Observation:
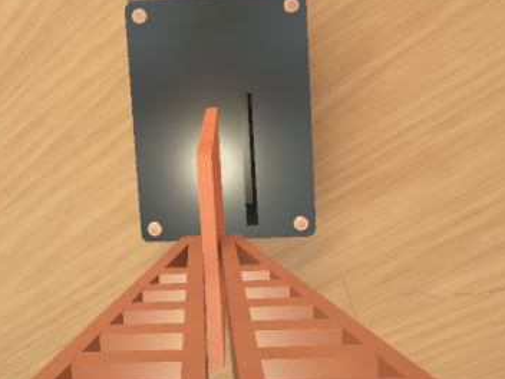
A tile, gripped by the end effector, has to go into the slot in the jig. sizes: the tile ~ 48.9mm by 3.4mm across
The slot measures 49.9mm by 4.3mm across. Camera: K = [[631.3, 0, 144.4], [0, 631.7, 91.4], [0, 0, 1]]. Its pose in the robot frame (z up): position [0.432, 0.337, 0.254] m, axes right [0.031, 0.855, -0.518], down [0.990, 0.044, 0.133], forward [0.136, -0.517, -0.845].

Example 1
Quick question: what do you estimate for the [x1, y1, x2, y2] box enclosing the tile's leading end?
[206, 107, 226, 253]
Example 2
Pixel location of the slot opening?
(249, 160)
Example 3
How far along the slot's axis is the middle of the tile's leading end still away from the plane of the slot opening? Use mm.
Hard to tell when looking along the axis: roughly 19 to 44 mm. A look from the side would help.
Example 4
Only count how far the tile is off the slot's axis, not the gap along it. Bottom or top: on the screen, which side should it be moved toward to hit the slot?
top
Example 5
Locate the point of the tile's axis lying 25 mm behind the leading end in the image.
(215, 204)
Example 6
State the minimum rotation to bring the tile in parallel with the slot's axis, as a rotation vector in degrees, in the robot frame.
[-2, 0, 0]
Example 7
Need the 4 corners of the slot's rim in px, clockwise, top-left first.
(239, 93), (251, 93), (258, 225), (246, 225)
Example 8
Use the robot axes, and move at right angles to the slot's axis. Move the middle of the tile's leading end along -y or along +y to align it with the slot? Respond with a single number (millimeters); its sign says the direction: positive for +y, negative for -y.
+11.2
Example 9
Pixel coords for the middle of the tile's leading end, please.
(216, 181)
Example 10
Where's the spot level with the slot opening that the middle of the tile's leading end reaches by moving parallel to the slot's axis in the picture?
(215, 161)
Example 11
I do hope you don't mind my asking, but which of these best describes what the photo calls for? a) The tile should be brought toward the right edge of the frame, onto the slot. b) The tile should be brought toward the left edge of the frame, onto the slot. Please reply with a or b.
a
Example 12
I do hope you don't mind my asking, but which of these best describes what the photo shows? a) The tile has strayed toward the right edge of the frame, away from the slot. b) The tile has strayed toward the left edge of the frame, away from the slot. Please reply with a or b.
b
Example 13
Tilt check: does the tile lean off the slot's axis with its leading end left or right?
Right
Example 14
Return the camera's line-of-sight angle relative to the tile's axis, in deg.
14.9
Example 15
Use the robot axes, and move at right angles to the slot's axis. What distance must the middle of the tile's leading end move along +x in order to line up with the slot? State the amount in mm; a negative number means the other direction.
-0.5
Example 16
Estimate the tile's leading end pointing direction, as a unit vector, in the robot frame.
[0.02, -0.40, -0.91]
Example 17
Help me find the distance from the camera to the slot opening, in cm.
23.8 cm
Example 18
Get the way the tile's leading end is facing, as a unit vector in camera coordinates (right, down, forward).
[0.13, -0.12, 0.98]
